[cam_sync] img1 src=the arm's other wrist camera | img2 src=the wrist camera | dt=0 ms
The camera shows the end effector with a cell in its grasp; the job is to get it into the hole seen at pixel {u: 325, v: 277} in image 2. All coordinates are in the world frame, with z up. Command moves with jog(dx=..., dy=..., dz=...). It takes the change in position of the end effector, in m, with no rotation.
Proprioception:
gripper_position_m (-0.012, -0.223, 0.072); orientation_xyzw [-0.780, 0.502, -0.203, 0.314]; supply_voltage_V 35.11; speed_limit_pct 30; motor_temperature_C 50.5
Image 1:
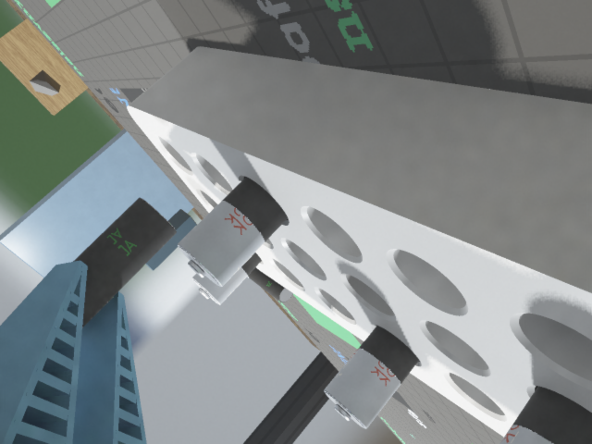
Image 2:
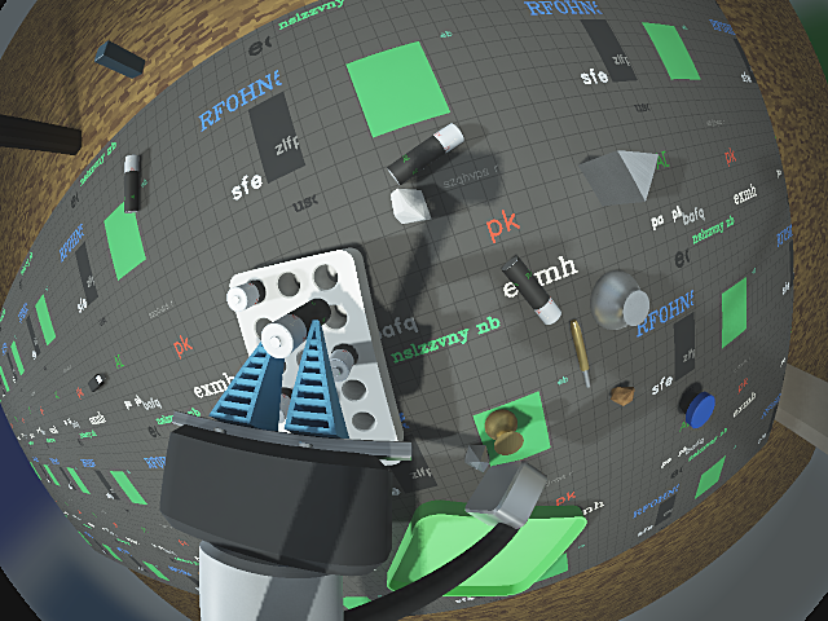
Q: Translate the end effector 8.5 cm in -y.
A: jog(dx=0.000, dy=-0.085, dz=0.000)
